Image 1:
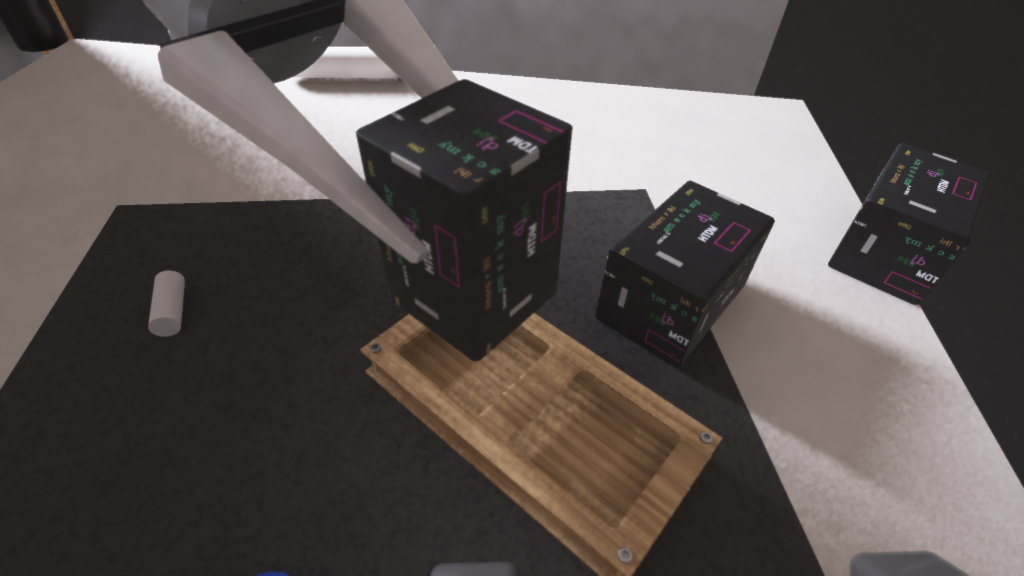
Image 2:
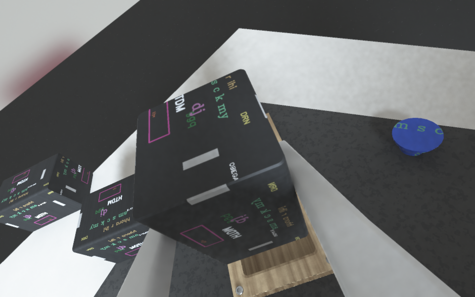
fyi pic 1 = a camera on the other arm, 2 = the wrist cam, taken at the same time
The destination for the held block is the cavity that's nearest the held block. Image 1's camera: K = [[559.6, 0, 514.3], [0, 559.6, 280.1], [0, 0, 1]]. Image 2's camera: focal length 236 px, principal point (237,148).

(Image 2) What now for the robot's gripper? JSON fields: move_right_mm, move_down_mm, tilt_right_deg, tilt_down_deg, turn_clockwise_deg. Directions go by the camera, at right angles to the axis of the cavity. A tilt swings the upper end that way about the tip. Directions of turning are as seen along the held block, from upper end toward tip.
{"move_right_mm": 0.1, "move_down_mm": 0.2, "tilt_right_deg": -2, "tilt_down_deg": -1, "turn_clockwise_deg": 0}
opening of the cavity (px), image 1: (474,347)
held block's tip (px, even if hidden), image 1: (474,295)
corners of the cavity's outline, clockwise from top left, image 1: (395,350), (473,291), (552,345), (476,416)
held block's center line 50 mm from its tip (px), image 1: (469,207)
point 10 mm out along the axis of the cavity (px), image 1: (474,335)
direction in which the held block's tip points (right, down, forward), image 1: [-0.01, 0.70, 0.71]
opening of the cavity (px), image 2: (267,227)
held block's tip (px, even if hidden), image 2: (253,209)
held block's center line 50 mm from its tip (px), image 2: (226,174)
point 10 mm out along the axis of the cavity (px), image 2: (264,223)
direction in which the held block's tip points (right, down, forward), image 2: [0.32, 0.55, 0.77]
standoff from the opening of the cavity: 38.6 mm
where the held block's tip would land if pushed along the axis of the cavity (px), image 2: (267,226)
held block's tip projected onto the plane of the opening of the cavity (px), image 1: (475,348)
